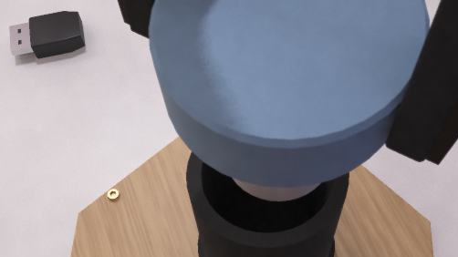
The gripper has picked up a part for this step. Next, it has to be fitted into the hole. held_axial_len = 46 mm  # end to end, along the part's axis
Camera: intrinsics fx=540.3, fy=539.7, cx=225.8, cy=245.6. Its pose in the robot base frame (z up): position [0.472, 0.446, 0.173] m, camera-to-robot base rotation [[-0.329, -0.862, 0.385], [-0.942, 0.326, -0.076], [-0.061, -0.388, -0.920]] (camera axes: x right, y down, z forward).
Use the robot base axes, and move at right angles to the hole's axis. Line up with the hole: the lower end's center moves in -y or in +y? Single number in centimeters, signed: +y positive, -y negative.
0.3
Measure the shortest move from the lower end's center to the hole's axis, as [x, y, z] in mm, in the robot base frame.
[-1.1, 3.4, 0.0]
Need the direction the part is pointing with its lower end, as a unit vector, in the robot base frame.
[0.07, -0.02, -1.00]
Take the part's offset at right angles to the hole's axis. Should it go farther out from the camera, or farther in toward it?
Farther in toward the camera, 2 mm.
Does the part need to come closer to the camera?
Yes.
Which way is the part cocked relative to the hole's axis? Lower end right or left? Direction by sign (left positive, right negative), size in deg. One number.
0.4
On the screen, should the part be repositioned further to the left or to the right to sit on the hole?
It should be repositioned further to the left.
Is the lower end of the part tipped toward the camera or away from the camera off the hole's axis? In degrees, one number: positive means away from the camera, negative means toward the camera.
4.4
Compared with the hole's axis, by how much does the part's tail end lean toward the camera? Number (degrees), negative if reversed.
4.4
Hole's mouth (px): [266, 172]
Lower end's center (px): [278, 151]
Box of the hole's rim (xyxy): [201, 117, 333, 232]
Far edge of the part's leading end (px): [279, 105]
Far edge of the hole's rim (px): [268, 117]
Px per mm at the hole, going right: 3.9
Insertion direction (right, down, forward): [0.06, 0.39, 0.92]
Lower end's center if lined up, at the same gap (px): [267, 159]
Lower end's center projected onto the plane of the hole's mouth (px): [277, 164]
